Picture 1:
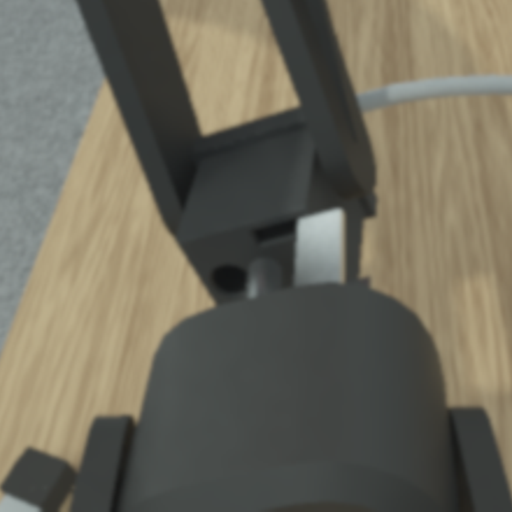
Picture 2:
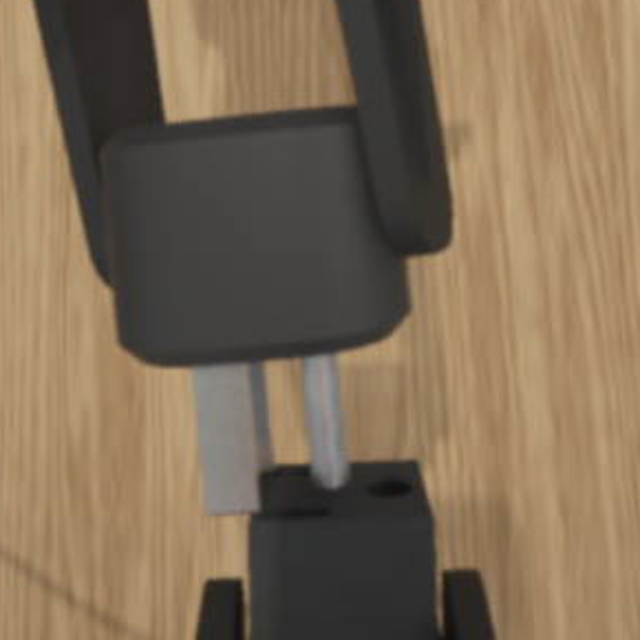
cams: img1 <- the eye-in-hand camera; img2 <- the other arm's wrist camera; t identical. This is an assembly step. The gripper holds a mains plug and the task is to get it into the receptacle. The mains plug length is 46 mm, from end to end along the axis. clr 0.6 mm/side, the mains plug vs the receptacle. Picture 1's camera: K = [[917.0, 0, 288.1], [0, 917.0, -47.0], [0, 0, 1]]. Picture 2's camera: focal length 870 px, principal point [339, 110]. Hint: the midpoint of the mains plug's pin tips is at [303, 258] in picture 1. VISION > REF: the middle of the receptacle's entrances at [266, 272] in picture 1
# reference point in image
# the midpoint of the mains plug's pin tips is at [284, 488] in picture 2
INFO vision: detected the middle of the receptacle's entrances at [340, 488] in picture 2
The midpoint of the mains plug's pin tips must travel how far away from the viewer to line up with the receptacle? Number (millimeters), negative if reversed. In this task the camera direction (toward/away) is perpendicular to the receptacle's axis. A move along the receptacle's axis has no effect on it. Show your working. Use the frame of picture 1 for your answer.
Picture 1: tip at [303, 258], receptacle at [266, 272]
Picture 2: tip at [284, 488], receptacle at [340, 488]
Let g be the gap along the axis, d the offset away from picture 1's camera, and s the offset to the right in picture 1
s ≈ 5.0 mm
In picture 1 it looks -2.9 mm out along the axis: 0.72 g + 0.69 d - 0.02 s = -2.9
In picture 2 it looks 0.2 mm out along the axis: 0.93 g + 0.3 d + 0.19 s = 0.2
Solving: g = 0.8 mm, d = -4.8 mm
Answer: 4.8

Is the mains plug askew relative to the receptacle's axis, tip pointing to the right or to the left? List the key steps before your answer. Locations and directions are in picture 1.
Tip at [303, 258]
30 mm back along its center line: [292, 446]
If it were straight, that would be at [274, 449]
The difference has a component of 17.1 px to the right
At about 8.76 px/mm, that's 17.1 / 8.76 = 2.0 mm
Its tail end leans asin(2.0 / 30) = 4° that way, so its tip points to the left
Answer: left

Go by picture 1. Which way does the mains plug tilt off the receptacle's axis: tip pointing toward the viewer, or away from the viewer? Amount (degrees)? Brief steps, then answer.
If it were straight, the mains plug would be seen about 45° from end-on
It's seen about 43° from end-on
Its tail end leans 45 - 43 = 2° toward the viewer, so its tip points away from the viewer
Answer: away, 2 deg
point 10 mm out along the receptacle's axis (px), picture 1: [255, 326]
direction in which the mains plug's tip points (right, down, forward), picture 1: [0.06, -0.42, 0.91]
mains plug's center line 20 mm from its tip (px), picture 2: [267, 324]
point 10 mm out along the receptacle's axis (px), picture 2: [337, 406]
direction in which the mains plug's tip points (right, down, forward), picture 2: [0.10, 0.99, -0.05]
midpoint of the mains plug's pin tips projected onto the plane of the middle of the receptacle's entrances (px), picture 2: [284, 494]
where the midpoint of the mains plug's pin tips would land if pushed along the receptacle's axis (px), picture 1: [304, 254]

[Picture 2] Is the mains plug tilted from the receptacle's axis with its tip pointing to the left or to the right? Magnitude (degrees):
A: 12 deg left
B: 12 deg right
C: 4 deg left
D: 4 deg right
D
